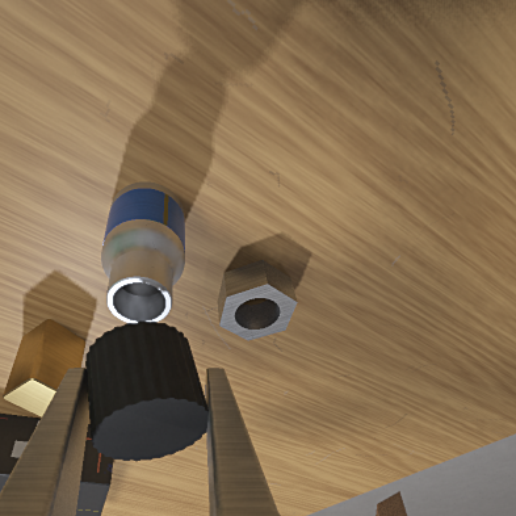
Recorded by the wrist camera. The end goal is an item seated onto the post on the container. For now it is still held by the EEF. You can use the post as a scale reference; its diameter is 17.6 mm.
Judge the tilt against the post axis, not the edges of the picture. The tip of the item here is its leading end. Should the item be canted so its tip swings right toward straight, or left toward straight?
Right
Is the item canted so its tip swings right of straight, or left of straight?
Left
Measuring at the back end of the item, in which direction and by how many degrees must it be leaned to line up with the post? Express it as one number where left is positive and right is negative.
+12°
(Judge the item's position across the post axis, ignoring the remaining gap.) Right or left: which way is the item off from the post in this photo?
It's off to the right.
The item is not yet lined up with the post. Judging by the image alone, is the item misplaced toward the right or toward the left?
Toward the right
